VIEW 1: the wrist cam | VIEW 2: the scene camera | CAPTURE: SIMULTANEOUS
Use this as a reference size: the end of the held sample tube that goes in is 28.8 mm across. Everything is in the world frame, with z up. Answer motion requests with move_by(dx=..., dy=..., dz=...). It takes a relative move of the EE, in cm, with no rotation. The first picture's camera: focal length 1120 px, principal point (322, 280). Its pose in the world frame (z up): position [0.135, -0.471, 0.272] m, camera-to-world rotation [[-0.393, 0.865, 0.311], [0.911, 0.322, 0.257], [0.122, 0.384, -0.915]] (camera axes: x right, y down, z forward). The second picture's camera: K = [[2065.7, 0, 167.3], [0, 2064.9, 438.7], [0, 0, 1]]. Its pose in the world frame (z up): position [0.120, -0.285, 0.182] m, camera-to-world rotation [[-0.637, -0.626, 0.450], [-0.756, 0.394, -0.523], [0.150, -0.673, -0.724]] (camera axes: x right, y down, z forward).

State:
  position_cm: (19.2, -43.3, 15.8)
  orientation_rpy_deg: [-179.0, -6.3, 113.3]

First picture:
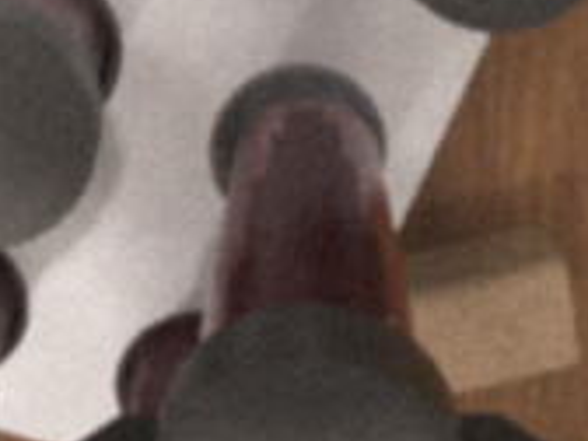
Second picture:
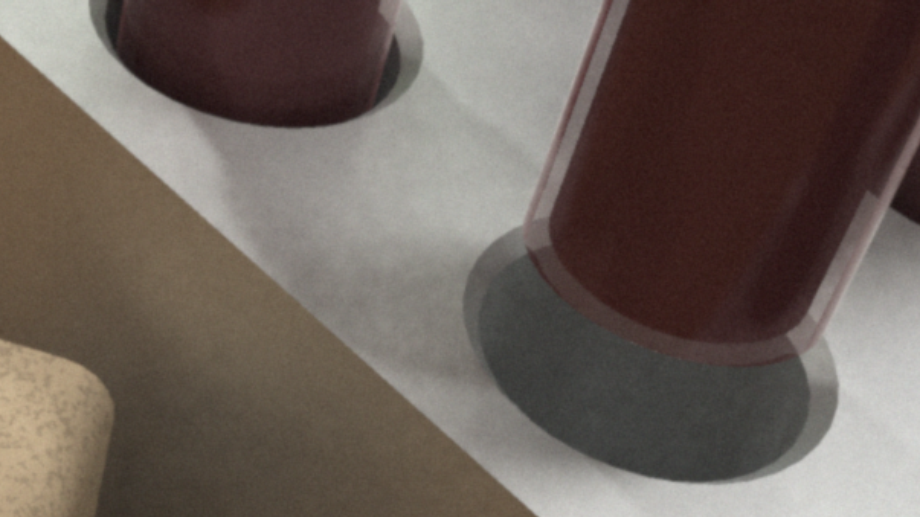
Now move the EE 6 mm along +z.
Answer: move_by(dx=0.0, dy=0.0, dz=0.6)
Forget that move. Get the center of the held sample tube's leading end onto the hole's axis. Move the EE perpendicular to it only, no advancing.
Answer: move_by(dx=0.0, dy=-0.1, dz=0.0)
